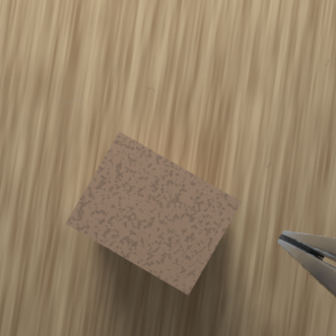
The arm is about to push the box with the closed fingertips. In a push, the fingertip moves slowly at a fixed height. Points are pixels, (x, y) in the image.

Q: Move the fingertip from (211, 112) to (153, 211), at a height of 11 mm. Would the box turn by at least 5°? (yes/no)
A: no
